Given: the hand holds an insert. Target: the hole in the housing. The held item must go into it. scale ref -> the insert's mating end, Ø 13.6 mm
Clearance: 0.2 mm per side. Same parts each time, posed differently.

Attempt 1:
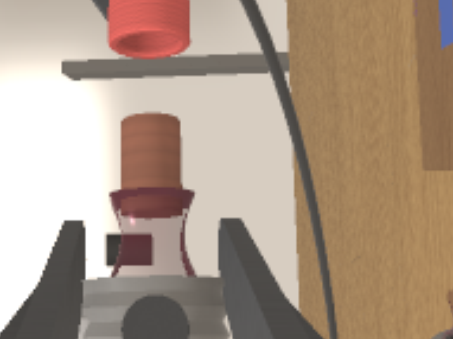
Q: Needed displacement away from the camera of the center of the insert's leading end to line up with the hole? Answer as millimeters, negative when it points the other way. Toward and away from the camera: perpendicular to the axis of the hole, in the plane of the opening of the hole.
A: 0
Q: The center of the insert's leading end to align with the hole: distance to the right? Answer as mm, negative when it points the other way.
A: 0
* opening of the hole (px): (149, 45)

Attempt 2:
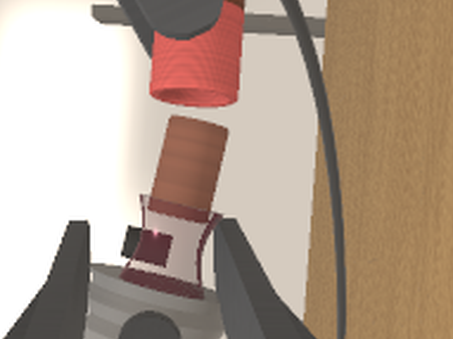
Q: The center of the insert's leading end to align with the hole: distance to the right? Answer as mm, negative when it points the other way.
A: -2
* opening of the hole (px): (193, 98)
